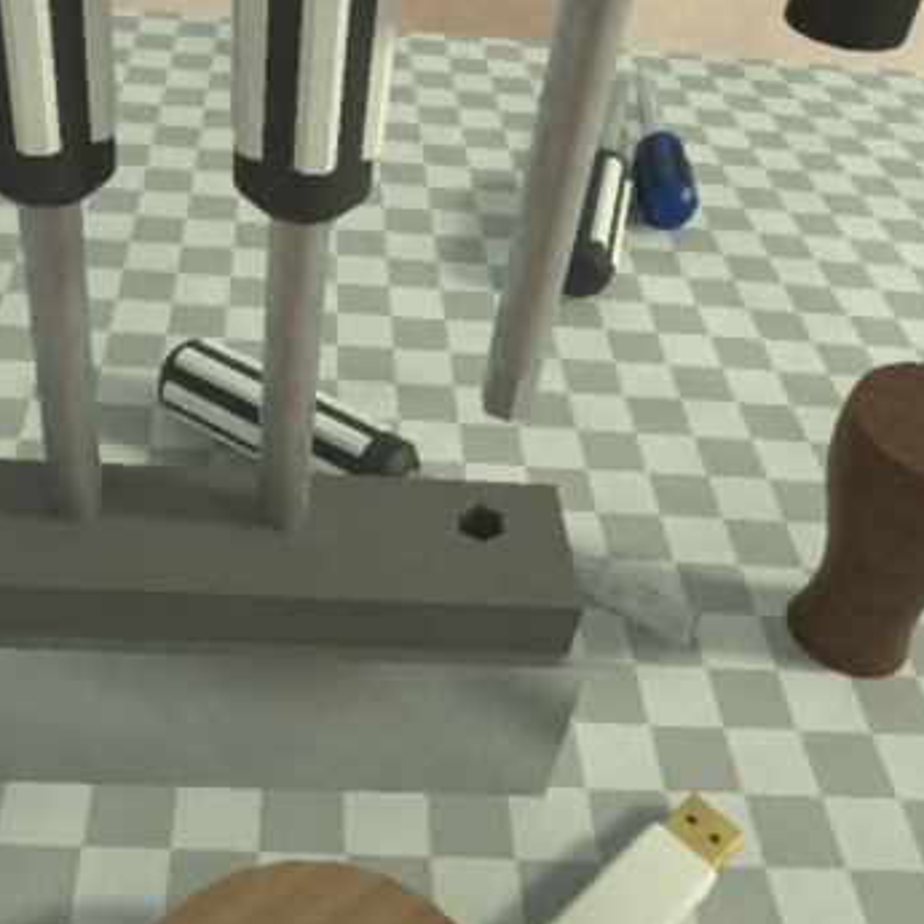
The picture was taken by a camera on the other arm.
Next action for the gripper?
It's lined up and straight, so slide it straight in.
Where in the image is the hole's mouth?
x=480, y=521
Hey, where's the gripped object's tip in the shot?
x=505, y=408
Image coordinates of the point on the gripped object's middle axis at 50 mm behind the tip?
x=567, y=126
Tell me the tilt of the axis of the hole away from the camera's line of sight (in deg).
47 degrees
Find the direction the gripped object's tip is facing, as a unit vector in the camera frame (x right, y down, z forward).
[-0.09, 0.74, 0.67]
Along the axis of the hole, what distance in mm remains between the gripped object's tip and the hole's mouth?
26 mm
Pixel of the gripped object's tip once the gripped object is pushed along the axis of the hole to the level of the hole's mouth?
x=480, y=521
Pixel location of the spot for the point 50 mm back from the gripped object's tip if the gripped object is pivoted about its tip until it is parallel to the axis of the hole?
x=567, y=126
